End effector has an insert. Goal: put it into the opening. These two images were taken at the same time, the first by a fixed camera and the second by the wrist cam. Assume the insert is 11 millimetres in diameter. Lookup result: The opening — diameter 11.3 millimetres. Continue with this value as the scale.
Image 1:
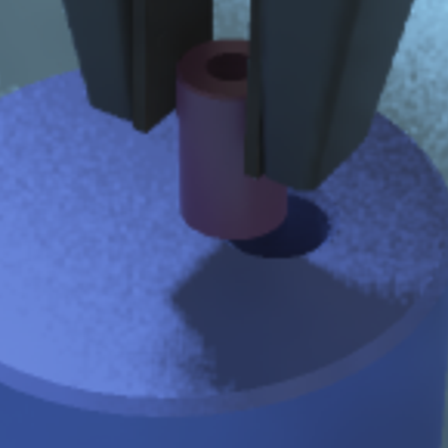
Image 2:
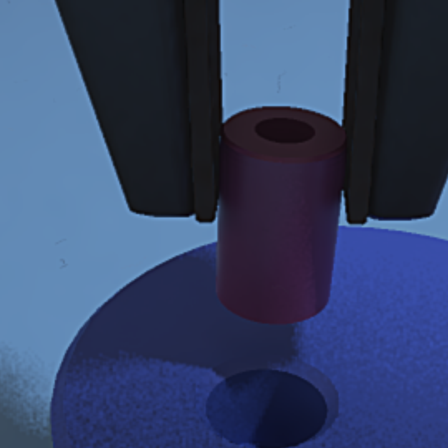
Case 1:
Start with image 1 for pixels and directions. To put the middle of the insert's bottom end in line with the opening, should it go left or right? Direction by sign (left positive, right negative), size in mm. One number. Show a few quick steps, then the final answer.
Bottom at [233, 207], opening at [277, 218]
Gap along the axis ≈ 6.7 mm
Pushed straight in, it lands at [234, 259]
Its miss has a component of 42.7 px left
Scale that way ≈ 9.54 px/mm
Offset = 42.7 / 9.54 = 4.5 mm
=> -4.5
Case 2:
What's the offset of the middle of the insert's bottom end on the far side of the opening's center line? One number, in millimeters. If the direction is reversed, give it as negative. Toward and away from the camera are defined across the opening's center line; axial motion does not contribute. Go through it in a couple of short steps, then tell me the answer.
Image 1: bottom at [233, 207], opening at [277, 218]
Image 2: bottom at [273, 289], opening at [266, 398]
Let g be the gap along the axis, d the offset away from image 1's camera, and s the offset to the right in image 1
s ≈ -4.5 mm
In image 1 it looks 1.0 mm out along the axis: 0.79 g + 0.61 d + 0.01 s = 1.0
In image 2 it looks 10.4 mm out along the axis: 0.76 g - 0.55 d - 0.35 s = 10.4
Solving: g = 6.6 mm, d = -6.9 mm
=> -6.9
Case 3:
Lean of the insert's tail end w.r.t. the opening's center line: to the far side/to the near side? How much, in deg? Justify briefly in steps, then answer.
Bottom at [233, 207]
10 mm back along its center line: [232, 123]
If it were straight, that would be at [233, 125]
The difference has a component of 2.4 px to the far side
At about 6.02 px/mm, that's 2.4 / 6.02 = 0.4 mm
Its tail end leans asin(0.4 / 10) = 2° that way, so its bottom points to the near side
=> Far side, 2 degrees
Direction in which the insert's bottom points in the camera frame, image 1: [-0.01, 0.73, 0.68]
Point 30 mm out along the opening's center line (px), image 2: [280, 79]
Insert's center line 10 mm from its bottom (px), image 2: [279, 197]
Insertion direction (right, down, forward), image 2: [-0.04, 0.82, 0.57]
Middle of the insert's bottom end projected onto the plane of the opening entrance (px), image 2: [270, 345]
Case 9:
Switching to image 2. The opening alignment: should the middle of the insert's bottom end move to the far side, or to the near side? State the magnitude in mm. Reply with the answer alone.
Near side, 8.2 mm
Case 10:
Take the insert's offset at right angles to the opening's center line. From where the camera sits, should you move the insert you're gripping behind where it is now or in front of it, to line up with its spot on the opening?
In front
